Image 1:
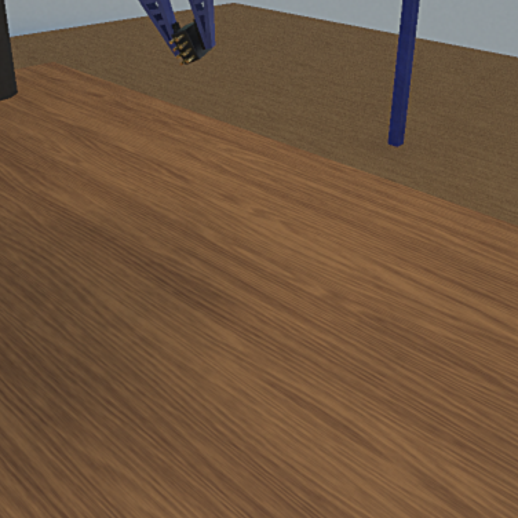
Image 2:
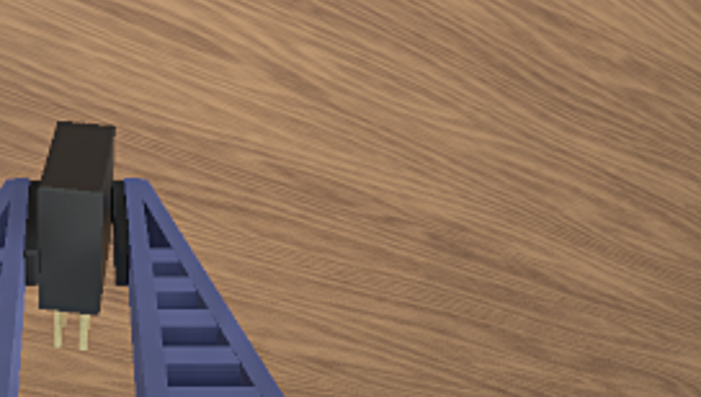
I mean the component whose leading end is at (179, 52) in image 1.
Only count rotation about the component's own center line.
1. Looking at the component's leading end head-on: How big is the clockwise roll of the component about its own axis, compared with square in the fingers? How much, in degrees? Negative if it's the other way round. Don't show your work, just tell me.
-8

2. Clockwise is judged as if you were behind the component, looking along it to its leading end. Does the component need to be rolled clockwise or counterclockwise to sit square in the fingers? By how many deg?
8 deg counterclockwise

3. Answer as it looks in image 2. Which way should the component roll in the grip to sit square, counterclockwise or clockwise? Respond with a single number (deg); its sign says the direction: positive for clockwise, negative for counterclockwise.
-8
